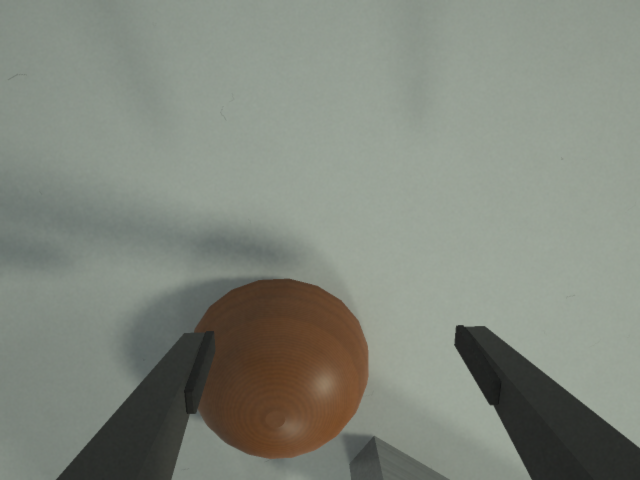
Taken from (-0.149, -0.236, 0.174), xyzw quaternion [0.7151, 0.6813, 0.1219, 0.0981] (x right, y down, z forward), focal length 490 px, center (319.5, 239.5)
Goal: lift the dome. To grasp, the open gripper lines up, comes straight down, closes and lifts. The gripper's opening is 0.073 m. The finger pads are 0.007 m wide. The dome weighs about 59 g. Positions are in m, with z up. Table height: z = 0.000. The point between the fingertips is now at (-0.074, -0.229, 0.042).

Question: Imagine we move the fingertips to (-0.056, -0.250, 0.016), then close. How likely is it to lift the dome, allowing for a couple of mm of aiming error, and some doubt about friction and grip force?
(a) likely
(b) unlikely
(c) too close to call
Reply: c

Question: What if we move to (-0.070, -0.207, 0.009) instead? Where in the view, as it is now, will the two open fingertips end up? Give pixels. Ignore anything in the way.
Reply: (290, 303) and (485, 299)

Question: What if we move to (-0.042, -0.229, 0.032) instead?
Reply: (230, 409) and (441, 403)
